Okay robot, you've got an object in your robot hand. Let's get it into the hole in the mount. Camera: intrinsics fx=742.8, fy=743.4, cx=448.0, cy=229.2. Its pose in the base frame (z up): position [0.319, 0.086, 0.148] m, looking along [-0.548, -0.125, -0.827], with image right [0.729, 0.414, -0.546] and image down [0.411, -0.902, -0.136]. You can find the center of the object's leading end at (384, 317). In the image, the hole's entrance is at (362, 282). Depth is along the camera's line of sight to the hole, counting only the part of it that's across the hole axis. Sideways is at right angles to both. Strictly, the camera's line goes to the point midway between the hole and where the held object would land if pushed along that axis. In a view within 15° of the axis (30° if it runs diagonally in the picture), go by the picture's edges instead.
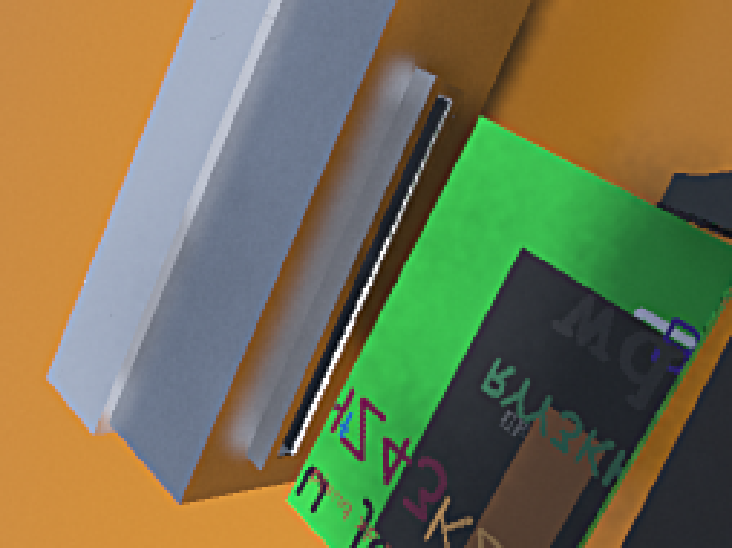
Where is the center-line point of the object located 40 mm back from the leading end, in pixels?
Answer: (592, 480)
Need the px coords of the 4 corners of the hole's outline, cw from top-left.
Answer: (438, 95), (450, 102), (293, 453), (278, 455)
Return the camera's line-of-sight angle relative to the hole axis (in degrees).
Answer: 53.3°
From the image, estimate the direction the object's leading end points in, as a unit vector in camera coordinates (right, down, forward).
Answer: [-0.71, -0.46, 0.54]
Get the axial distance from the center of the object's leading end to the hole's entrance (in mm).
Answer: 12.5 mm
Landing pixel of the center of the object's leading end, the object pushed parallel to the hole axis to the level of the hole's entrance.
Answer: (333, 281)
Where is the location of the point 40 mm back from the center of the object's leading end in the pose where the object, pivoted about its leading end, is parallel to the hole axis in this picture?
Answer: (599, 466)
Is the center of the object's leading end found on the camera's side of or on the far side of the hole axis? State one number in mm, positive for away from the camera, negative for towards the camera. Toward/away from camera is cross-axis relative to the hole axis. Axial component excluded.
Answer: -6.8
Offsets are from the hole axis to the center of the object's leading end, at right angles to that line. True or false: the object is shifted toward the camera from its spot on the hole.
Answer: True
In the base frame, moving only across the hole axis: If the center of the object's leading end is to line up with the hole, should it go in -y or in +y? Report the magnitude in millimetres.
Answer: +y, 0.3 mm
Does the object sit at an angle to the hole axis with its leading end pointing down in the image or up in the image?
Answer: up
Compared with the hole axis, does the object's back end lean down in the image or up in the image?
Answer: down
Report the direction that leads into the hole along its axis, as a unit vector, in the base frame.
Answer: [-1.00, 0.00, 0.00]
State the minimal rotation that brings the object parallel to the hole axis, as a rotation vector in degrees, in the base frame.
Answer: [0, 0, 3]
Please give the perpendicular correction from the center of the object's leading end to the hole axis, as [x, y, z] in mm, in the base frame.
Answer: [0.0, 0.3, -7.3]
